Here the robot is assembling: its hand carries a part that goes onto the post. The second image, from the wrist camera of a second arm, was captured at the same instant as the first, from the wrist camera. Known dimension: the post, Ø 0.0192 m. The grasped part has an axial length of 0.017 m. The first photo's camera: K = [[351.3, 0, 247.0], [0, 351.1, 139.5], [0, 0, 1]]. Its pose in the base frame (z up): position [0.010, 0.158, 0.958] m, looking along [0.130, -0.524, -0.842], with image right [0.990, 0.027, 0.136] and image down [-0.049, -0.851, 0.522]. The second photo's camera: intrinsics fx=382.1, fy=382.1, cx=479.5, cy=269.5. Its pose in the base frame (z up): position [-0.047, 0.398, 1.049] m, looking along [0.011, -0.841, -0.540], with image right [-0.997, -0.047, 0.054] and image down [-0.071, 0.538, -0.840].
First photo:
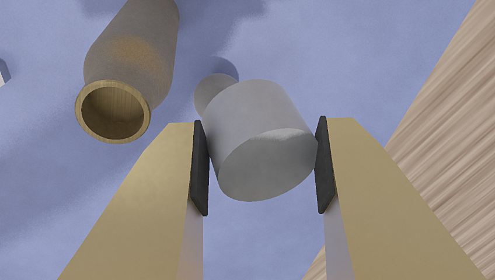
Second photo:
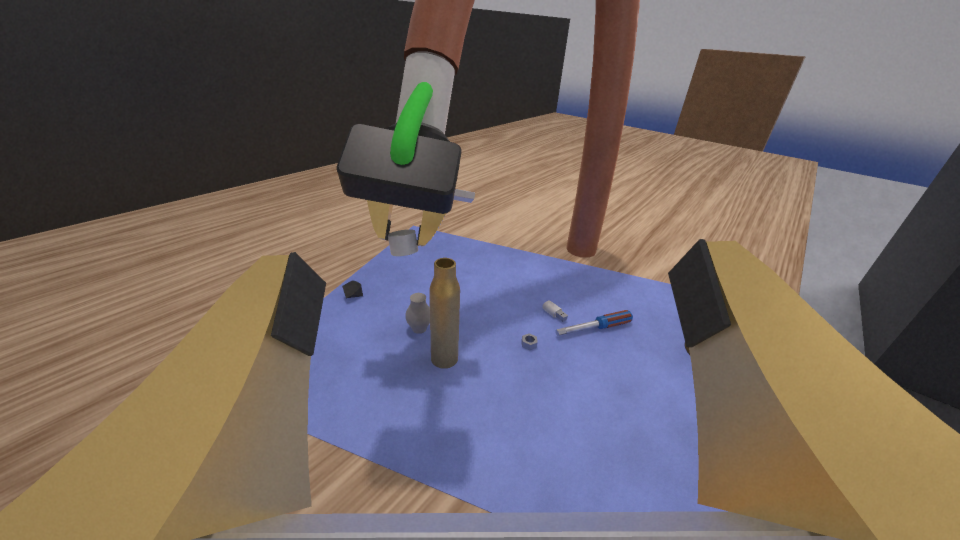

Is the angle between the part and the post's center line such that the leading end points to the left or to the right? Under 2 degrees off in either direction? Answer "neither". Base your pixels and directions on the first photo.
left
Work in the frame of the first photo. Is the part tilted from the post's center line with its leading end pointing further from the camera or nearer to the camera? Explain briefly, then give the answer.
Leading end at [247, 117]
10 mm back along its center line: [259, 145]
If it were straight, that would be at [253, 138]
The difference has a component of 7.7 px further from the camera
At about 3.78 px/mm, that's 7.7 / 3.78 = 2.0 mm
Its rear end leans asin(2.0 / 10) = 12° that way, so its leading end points nearer to the camera
So: nearer
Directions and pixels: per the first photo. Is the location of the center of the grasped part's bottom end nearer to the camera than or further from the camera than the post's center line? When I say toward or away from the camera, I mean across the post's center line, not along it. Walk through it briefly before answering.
The first photo: leading end at [247, 117], post at [113, 114]
The second photo: leading end at [404, 252], post at [445, 263]
Let g be the gap along the axis, d the offset away from the first photo's camera, and s the offset to the right in the first photo
s ≈ 33.7 mm
In the first photo it looks -10.9 mm out along the axis: 0.5 g + 0.82 d - 0.3 s = -10.9
In the second photo it looks 9.0 mm out along the axis: 0.85 g + 0.51 d + 0.13 s = 9.0
Solving: g = 9.5 mm, d = -6.7 mm
So: nearer
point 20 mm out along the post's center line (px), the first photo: [96, 157]
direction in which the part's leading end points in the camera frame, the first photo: [-0.29, -0.69, 0.66]
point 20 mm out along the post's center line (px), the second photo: [445, 242]
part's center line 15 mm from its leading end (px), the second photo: [401, 235]
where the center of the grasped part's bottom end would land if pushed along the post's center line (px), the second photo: [405, 261]
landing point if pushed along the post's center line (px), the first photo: [242, 101]
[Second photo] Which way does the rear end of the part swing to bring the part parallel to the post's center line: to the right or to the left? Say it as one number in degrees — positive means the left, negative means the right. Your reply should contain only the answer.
-7
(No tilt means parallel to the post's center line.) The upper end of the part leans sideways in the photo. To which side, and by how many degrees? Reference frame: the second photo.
Left, 7°
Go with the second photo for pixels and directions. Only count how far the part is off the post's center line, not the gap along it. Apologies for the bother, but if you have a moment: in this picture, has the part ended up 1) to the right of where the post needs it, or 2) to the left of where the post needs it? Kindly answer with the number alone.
2
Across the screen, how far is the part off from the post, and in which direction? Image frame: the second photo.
34.2 mm to the left
